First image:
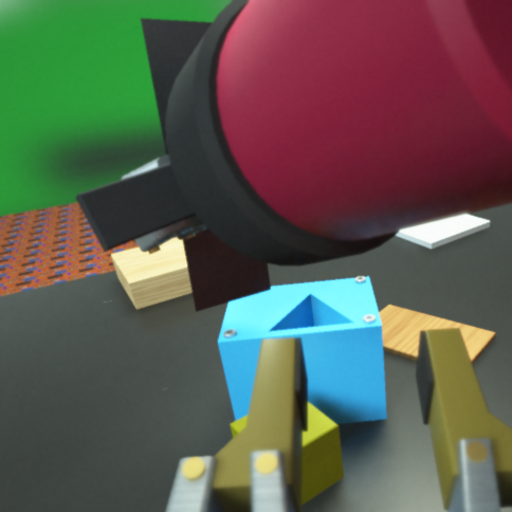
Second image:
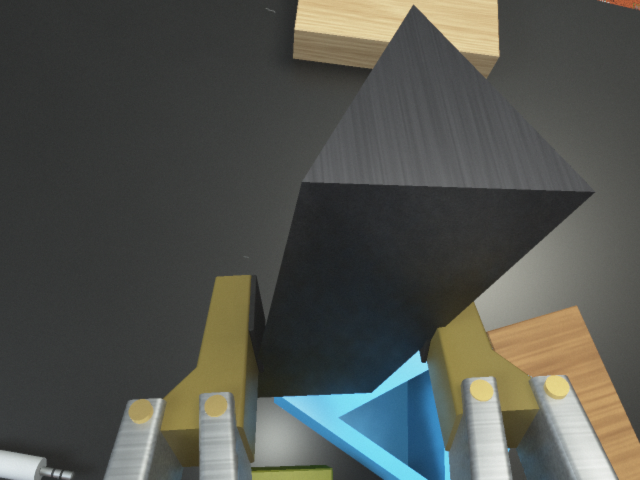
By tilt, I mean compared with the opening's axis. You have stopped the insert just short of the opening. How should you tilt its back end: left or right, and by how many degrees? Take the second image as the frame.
Left, 5°
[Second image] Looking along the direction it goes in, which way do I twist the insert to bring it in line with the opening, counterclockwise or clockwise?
Twist it 37° clockwise.
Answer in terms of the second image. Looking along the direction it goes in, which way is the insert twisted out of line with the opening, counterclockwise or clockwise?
It's twisted 37° counterclockwise out of line.
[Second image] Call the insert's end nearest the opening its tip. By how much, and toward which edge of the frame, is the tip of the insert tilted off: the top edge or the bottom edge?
8° toward the bottom edge
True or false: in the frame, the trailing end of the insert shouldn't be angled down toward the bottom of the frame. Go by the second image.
False
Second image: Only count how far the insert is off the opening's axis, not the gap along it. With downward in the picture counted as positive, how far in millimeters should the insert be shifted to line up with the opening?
+19.0 mm
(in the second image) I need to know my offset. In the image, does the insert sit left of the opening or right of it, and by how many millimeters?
Left of it, 37.0 mm
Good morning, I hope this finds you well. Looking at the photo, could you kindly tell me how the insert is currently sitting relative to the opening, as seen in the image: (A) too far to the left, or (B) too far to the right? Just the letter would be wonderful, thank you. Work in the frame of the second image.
A
